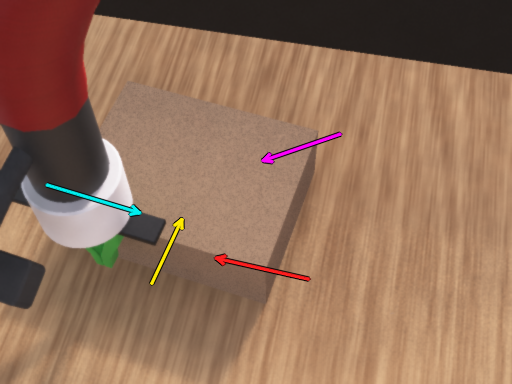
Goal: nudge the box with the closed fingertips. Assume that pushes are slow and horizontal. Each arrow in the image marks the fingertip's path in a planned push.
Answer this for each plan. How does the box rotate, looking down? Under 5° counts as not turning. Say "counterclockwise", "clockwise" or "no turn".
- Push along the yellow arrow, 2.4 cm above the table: no turn
